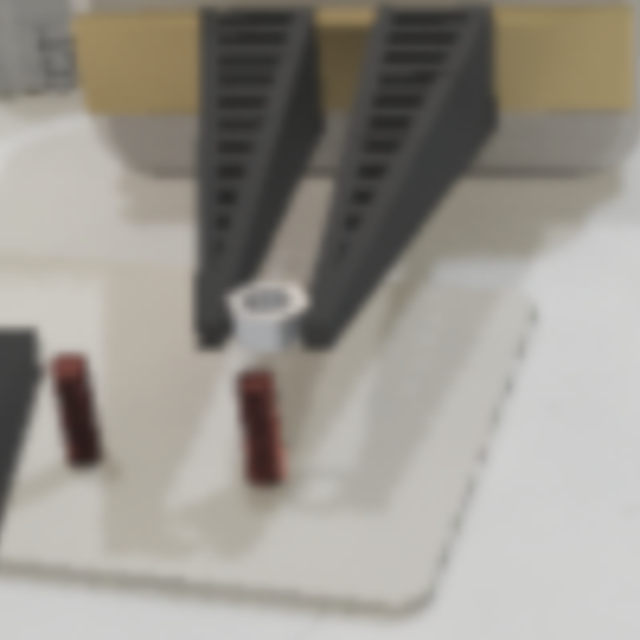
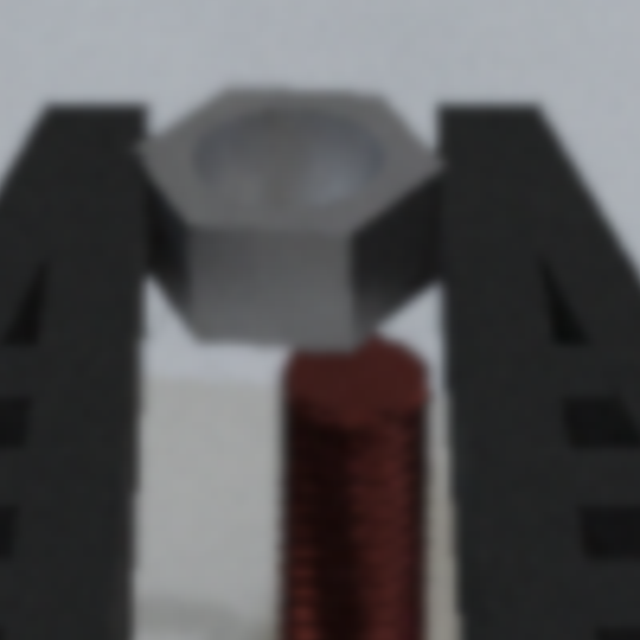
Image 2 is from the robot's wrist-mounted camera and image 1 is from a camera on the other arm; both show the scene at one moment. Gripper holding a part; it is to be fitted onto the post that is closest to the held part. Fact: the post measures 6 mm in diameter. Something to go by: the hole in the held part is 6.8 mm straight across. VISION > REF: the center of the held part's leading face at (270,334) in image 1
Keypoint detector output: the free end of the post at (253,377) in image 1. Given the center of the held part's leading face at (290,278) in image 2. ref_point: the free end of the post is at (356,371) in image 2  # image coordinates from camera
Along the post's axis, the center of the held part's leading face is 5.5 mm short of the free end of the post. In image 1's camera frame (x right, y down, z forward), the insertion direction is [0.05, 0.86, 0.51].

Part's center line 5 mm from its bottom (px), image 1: (267,301)
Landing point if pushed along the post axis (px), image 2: (290,404)
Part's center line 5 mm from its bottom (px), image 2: (287,159)
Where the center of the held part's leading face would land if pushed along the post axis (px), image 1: (274,368)
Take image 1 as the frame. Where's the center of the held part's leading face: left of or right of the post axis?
Right
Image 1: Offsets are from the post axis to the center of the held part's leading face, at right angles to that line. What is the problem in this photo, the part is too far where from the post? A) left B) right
B
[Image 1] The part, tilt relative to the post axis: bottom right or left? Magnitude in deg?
Left, 1°
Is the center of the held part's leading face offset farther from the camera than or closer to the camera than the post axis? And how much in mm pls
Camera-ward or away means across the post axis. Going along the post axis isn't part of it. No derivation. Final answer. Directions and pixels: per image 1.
Farther, 1.5 mm
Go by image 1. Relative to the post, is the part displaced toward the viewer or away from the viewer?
Away from the viewer
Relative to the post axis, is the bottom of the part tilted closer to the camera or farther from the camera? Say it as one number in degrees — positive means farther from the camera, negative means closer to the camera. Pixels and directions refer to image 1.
0
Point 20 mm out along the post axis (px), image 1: (237,246)
